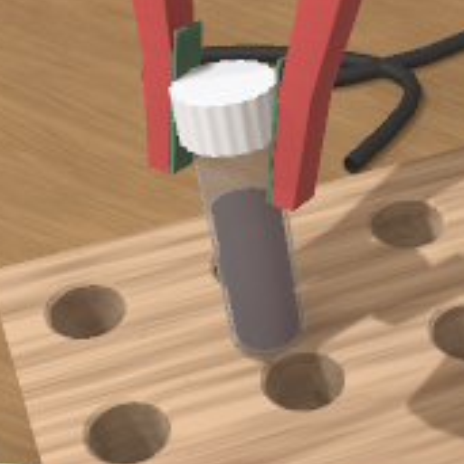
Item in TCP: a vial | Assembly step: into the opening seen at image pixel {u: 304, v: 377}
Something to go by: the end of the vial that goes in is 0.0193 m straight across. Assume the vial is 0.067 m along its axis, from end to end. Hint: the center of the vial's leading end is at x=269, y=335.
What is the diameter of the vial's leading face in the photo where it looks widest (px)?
68
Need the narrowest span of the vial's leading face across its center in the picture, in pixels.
38
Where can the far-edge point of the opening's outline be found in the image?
x=300, y=349
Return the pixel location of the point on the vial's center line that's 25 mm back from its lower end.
x=253, y=249
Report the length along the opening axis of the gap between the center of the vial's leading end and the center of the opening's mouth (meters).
0.0019
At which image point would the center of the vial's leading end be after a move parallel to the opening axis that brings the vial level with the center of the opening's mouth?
x=270, y=340
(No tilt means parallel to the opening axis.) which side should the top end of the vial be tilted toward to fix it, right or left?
right
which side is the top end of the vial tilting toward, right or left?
left
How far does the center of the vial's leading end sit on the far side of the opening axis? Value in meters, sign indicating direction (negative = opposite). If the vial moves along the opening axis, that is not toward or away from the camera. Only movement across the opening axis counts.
+0.0145
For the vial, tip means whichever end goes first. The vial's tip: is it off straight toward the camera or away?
Toward, by 11°.
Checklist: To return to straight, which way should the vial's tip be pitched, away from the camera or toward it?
The tip should be pitched 11° away from the camera.
